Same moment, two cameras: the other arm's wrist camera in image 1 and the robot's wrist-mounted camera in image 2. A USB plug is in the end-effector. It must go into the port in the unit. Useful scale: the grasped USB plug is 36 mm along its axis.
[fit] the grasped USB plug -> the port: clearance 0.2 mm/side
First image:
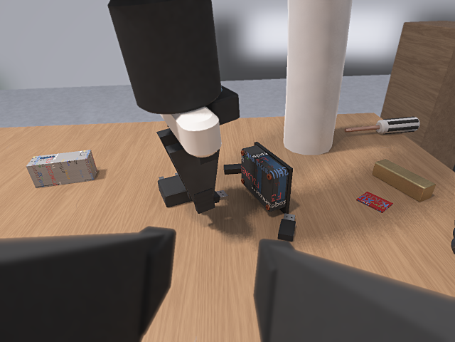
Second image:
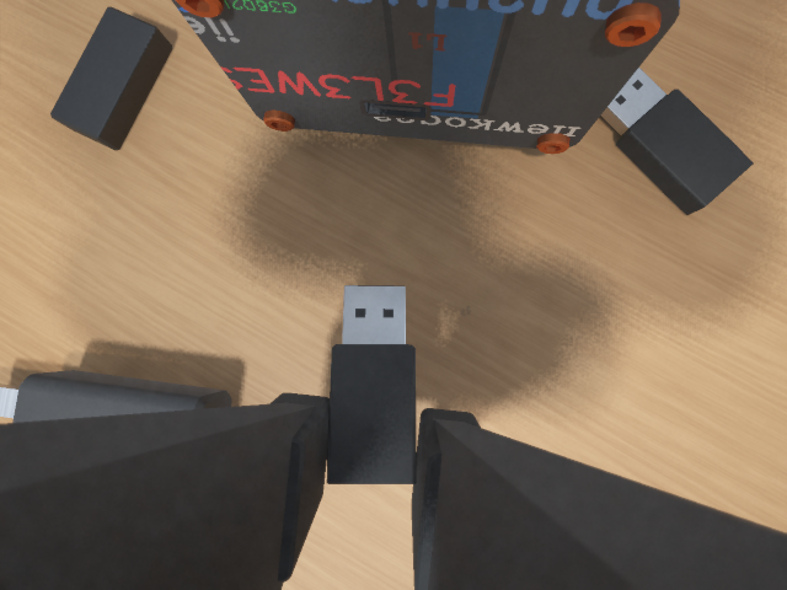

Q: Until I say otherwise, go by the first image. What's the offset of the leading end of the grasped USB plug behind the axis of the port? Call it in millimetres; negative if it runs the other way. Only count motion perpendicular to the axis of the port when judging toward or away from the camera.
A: 0
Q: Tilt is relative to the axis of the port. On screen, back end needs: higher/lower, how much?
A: Lower, 6°
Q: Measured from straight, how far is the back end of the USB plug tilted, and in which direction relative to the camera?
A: 13°, toward the camera
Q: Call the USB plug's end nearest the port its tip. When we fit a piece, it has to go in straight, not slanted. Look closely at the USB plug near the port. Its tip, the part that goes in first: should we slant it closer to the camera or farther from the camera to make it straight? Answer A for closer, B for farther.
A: A
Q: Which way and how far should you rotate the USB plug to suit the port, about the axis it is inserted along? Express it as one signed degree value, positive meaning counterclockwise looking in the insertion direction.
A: +3°
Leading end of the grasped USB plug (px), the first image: (225, 194)
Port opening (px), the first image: (253, 186)
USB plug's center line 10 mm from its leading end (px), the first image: (218, 195)
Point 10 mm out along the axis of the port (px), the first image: (246, 188)
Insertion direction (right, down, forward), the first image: [0.91, -0.24, 0.34]
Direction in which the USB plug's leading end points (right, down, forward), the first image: [0.84, -0.10, 0.54]
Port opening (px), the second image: (395, 110)
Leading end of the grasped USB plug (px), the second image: (375, 288)
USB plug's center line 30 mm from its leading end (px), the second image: (372, 447)
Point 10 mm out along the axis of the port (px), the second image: (390, 157)
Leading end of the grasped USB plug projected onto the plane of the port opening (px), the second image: (395, 110)
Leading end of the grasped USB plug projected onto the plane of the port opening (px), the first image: (253, 186)
